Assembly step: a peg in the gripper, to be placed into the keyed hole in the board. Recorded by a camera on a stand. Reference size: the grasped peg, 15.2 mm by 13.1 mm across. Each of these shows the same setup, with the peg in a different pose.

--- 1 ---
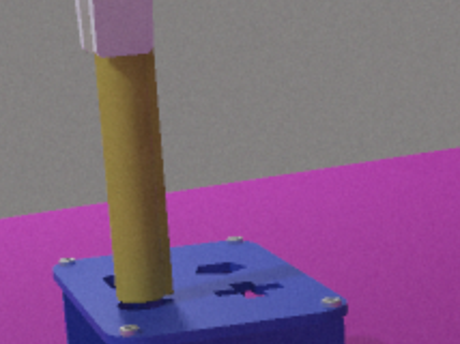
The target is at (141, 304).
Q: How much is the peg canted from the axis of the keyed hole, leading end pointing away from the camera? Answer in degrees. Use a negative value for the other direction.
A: 0
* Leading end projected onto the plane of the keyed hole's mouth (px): (141, 304)
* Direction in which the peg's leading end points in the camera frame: [0.08, 0.96, 0.26]

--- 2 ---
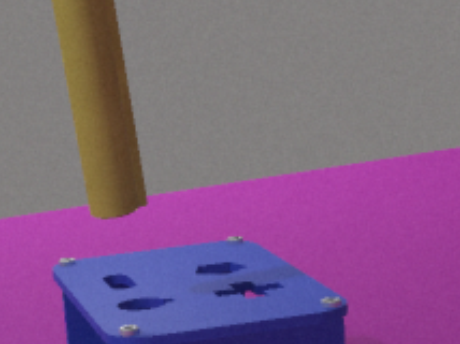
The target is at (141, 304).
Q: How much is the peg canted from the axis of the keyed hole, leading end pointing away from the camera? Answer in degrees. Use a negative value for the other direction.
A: 7
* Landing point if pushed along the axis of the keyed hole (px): (123, 307)
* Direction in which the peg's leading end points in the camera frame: [0.15, 0.92, 0.37]

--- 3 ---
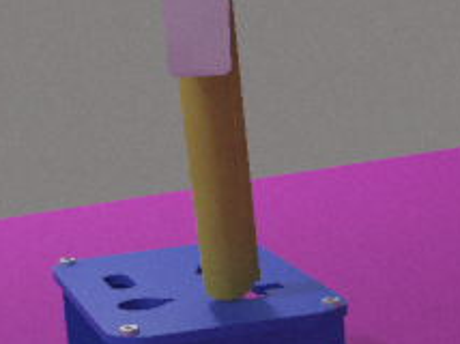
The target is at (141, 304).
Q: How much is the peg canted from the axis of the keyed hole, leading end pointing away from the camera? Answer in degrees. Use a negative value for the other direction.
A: 20
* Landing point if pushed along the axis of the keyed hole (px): (229, 298)
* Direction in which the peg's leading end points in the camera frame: [0.11, 0.81, 0.58]

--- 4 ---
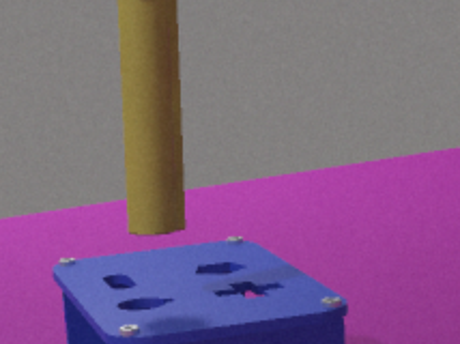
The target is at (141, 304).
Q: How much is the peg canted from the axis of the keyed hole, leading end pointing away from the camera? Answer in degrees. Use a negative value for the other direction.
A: -3
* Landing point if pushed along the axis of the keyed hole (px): (158, 301)
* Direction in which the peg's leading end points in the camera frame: [0.04, 0.98, 0.21]

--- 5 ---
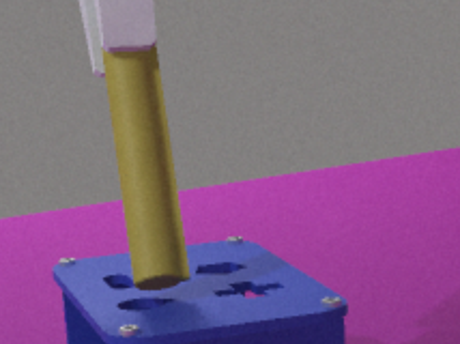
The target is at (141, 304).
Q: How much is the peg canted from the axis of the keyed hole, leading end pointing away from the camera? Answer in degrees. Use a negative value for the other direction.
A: -30
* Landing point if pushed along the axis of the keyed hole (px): (160, 301)
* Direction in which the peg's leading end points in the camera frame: [0.14, 0.96, -0.25]

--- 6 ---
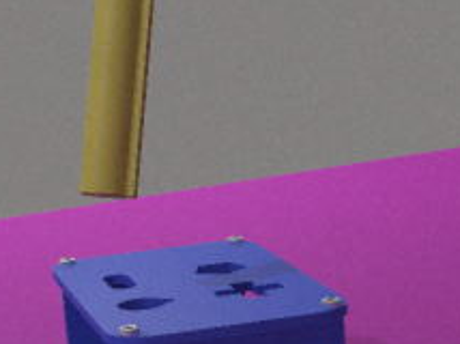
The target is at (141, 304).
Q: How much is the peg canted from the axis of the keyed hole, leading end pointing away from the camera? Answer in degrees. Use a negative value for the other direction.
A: -13
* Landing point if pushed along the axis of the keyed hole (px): (114, 306)
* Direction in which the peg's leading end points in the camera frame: [-0.09, 1.00, 0.02]

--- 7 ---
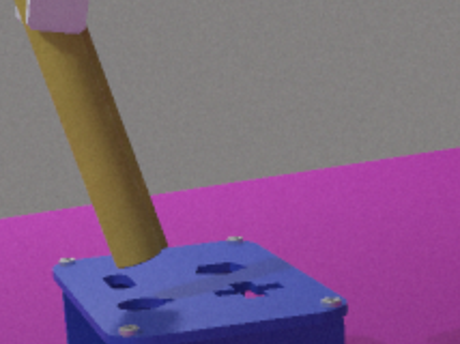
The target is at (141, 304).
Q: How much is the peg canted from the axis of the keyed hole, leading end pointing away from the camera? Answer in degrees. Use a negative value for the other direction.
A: -1
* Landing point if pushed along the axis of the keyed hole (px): (143, 301)
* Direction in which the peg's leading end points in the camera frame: [0.34, 0.91, 0.24]

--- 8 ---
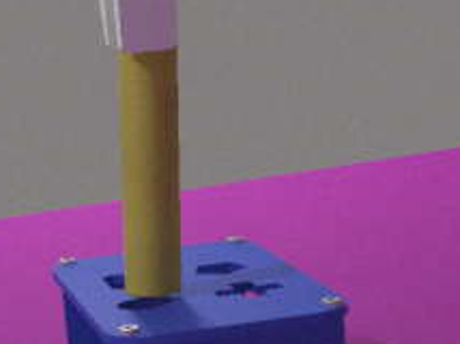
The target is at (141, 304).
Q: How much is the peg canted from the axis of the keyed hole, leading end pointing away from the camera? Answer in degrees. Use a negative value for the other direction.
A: -2
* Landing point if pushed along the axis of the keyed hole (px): (149, 299)
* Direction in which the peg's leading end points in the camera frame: [0.02, 0.97, 0.23]
